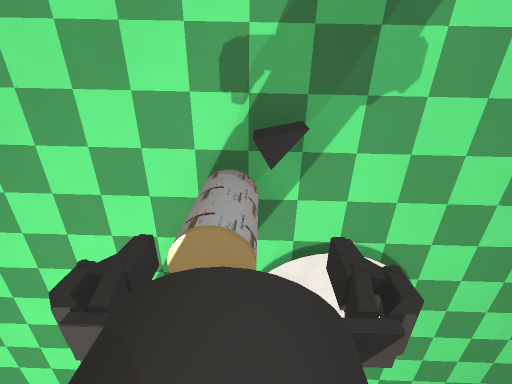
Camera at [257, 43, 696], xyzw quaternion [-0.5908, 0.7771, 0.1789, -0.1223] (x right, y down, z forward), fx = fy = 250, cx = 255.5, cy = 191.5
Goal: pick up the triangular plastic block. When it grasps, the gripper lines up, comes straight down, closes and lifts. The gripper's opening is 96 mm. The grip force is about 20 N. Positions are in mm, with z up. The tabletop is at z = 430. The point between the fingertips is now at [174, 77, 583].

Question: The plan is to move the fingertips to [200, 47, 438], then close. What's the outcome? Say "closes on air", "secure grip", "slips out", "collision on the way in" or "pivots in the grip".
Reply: secure grip
